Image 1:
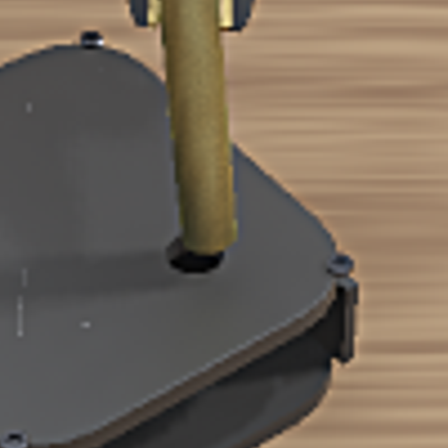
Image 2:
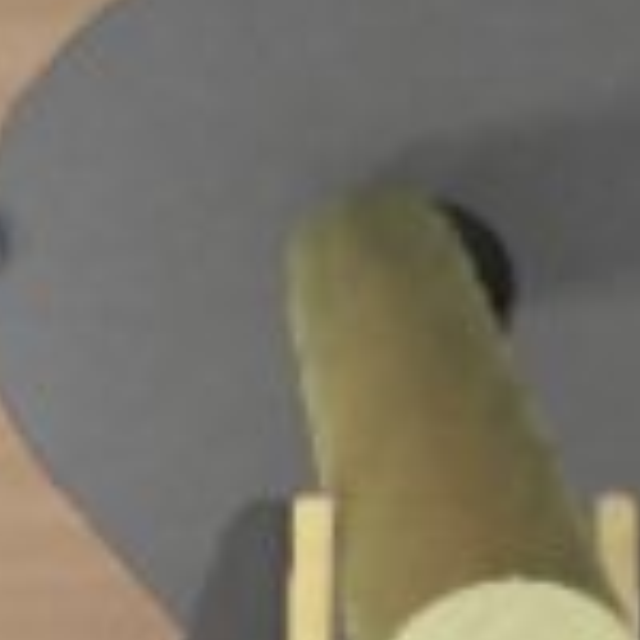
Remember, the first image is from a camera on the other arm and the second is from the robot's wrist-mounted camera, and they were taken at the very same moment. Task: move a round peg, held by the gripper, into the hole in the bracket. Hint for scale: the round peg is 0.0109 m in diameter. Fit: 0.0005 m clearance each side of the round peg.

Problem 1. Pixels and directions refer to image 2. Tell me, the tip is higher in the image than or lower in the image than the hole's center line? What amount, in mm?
2.0 mm higher
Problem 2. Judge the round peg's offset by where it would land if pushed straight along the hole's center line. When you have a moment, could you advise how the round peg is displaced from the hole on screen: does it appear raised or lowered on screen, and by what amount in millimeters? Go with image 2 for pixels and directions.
Raised, 2.0 mm
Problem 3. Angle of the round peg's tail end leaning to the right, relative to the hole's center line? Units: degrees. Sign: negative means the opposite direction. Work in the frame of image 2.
4
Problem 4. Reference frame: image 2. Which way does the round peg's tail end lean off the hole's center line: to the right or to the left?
right
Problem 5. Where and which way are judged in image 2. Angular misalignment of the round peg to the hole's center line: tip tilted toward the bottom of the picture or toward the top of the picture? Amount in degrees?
7 degrees up
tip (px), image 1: [209, 236]
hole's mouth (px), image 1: [194, 253]
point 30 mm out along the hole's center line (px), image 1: [192, 139]
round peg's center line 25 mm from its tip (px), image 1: [199, 129]
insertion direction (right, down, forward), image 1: [-0.04, 0.72, 0.69]
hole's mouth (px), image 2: [424, 293]
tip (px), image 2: [376, 275]
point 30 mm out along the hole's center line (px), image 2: [438, 370]
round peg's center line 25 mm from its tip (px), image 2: [413, 396]
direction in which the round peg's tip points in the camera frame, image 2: [-0.11, -0.40, 0.91]
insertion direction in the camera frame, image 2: [-0.04, -0.28, 0.96]
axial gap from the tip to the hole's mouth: 6.7 mm
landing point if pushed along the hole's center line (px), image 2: [375, 261]
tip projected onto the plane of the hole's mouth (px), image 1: [209, 260]
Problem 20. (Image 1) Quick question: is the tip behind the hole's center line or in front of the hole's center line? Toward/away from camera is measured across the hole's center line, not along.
in front
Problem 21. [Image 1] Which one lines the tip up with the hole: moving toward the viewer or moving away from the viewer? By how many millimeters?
2.2 mm away
